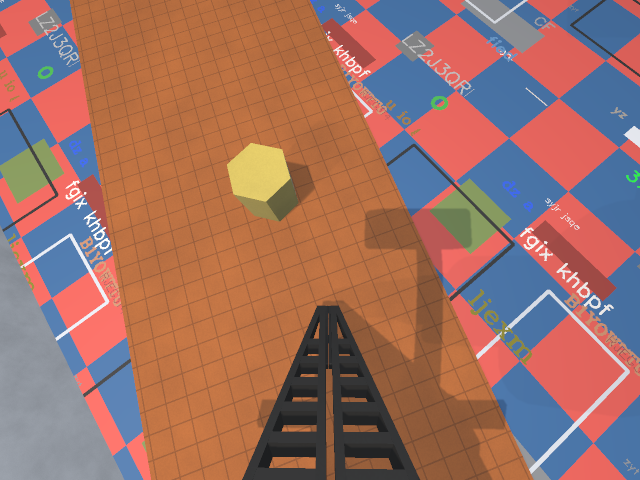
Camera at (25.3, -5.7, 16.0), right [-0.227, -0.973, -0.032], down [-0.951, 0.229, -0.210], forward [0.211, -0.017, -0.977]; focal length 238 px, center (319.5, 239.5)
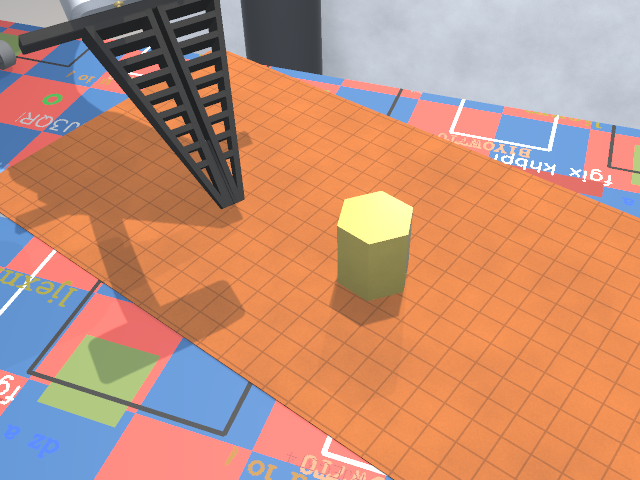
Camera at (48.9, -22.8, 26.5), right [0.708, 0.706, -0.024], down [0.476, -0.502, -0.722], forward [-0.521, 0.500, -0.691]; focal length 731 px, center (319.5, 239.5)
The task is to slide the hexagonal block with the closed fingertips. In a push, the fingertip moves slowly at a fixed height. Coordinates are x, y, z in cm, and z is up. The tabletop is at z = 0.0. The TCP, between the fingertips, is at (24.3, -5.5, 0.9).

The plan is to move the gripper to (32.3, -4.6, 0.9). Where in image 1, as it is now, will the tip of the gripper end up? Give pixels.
(286, 192)

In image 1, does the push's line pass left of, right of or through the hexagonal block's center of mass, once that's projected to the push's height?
Right of it

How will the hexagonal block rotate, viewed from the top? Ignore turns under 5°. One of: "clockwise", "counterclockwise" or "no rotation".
counterclockwise

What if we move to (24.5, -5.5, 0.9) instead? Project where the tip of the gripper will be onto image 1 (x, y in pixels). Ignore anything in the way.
(327, 305)
